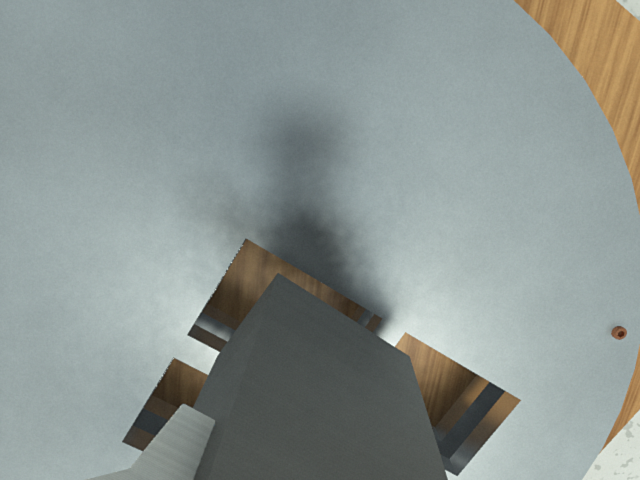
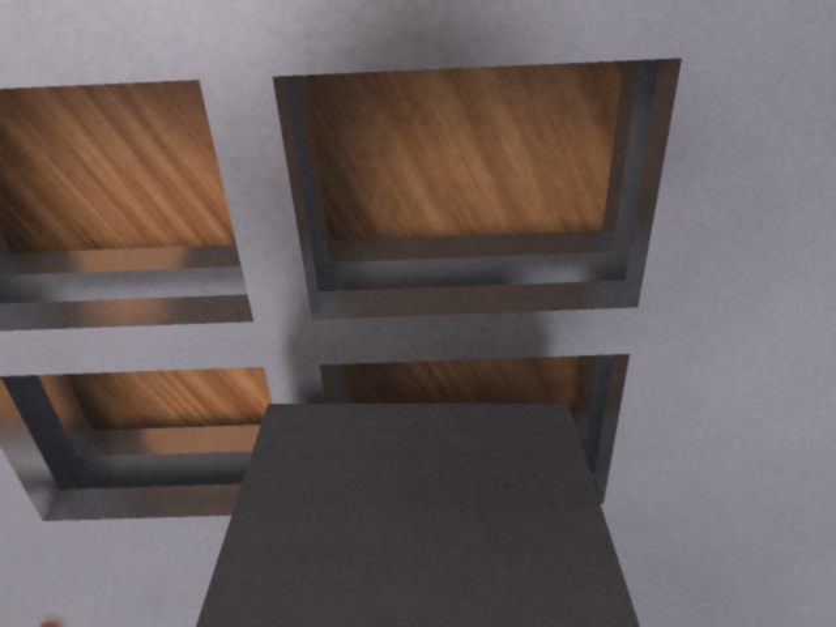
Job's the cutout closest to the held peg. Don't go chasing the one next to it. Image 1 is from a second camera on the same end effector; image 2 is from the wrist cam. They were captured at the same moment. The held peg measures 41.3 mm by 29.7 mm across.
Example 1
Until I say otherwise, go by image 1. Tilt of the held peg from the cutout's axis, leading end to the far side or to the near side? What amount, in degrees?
6° to the near side
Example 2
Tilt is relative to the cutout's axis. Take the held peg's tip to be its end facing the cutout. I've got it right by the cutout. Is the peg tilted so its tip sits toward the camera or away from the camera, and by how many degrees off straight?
Tip toward the camera, 6°
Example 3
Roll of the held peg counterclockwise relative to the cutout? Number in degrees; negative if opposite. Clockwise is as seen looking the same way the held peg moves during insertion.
-2
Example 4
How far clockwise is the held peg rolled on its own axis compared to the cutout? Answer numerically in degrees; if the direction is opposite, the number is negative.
2
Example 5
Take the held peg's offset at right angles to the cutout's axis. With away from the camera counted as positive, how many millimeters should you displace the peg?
-3.9 mm
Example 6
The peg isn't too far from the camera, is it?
Yes, it is.
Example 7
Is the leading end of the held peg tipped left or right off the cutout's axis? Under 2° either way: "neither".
Right
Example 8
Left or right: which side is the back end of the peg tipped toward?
Left
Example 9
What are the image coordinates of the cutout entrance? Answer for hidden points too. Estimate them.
(285, 326)
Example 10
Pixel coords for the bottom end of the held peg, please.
(313, 353)
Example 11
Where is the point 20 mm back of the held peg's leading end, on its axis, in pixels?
(308, 410)
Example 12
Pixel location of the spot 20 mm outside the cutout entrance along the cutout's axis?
(280, 367)
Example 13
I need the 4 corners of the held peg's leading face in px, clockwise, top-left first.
(279, 276), (402, 354), (342, 419), (224, 352)
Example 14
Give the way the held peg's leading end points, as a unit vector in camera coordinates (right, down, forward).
[0.01, -0.33, 0.94]
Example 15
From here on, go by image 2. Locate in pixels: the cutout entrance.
(473, 440)
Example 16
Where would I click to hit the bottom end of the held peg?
(417, 479)
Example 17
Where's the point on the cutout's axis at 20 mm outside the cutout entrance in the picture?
(484, 550)
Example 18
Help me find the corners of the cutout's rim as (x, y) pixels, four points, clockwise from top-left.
(319, 364), (630, 353), (603, 504), (343, 512)
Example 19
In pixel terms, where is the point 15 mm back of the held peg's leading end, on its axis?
(417, 559)
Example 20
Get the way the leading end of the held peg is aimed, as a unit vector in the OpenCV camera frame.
[0.00, -0.48, 0.88]
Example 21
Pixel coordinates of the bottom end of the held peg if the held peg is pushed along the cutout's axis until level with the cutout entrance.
(417, 444)
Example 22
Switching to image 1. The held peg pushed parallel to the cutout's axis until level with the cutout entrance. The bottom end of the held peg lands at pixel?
(312, 339)
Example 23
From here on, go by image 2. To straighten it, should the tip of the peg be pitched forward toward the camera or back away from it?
The tip should be pitched forward toward the camera.
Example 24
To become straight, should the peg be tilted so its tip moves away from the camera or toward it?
It should be tilted so its tip moves toward the camera.
